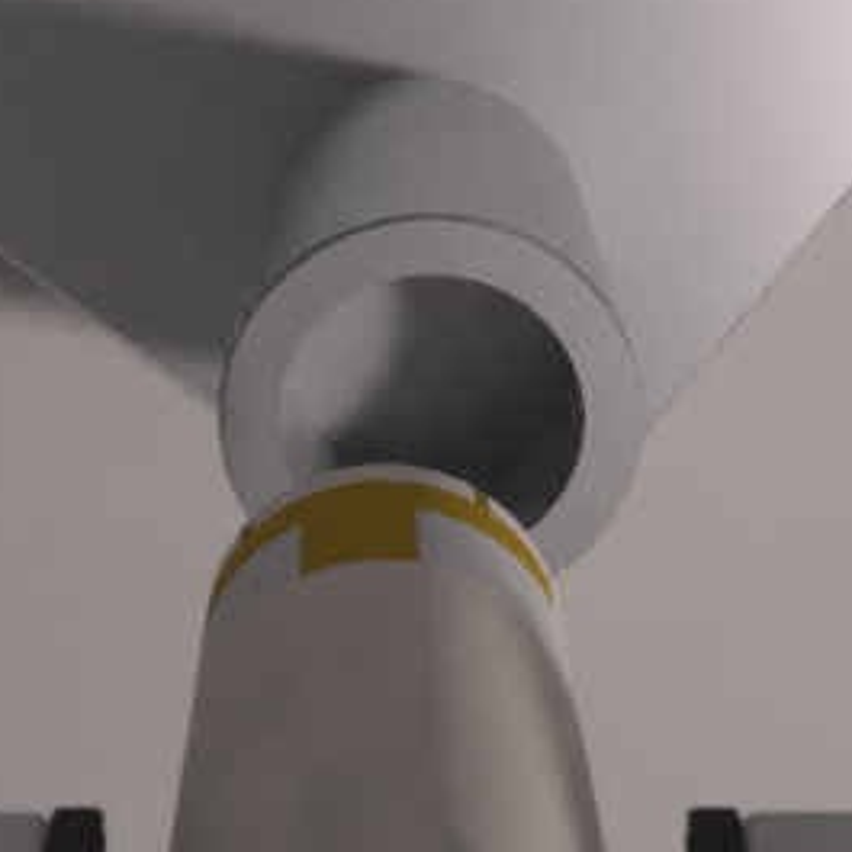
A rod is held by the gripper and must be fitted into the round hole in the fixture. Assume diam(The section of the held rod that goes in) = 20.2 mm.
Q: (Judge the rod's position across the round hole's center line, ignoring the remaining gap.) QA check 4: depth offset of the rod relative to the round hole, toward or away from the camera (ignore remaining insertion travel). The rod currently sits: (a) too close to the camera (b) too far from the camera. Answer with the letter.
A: b
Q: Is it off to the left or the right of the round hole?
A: left
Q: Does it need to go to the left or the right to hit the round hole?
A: right
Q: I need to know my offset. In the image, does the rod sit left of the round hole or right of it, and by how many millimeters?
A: Left of it, 3 mm
